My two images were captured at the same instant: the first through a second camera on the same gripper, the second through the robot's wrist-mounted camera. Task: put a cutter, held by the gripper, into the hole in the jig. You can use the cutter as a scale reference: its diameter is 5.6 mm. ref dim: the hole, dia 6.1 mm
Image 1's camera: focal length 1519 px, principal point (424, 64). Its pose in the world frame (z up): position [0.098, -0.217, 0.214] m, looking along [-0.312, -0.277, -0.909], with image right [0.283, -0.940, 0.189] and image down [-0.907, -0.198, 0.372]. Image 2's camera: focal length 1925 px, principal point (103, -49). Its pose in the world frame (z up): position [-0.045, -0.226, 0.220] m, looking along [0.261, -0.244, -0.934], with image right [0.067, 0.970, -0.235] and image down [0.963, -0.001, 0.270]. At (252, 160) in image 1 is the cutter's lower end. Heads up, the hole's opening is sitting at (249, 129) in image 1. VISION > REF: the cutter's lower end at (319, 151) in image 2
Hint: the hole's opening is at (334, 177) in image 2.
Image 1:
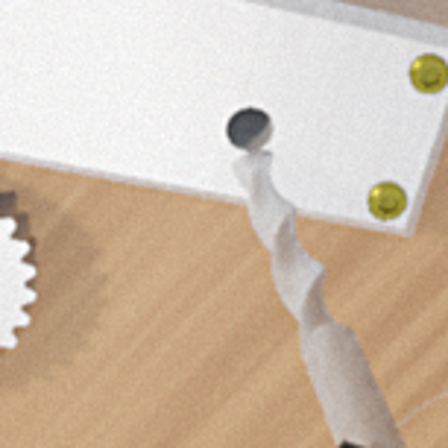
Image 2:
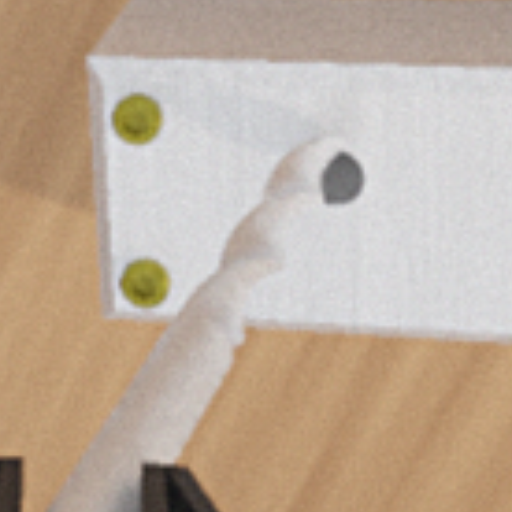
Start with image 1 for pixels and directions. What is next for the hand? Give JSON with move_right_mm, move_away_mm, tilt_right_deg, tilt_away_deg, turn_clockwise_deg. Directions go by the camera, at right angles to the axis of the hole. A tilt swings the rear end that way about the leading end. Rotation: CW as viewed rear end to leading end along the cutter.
{"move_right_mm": 0.4, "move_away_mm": -3.5, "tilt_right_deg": -5, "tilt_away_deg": -2, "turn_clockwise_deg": 0}
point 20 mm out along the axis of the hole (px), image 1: (265, 203)
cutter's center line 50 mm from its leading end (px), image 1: (351, 397)
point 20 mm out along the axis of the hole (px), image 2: (306, 263)
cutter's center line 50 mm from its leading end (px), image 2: (164, 401)
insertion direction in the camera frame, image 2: [0.24, -0.27, 0.93]
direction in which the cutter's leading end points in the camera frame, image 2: [0.33, -0.27, 0.90]
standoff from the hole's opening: 1.6 mm
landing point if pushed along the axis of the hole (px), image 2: (321, 145)
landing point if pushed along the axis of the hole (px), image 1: (251, 155)
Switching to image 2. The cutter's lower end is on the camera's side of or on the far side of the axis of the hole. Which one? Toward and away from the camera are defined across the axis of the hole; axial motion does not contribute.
camera's side
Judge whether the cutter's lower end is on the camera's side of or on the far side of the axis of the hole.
camera's side
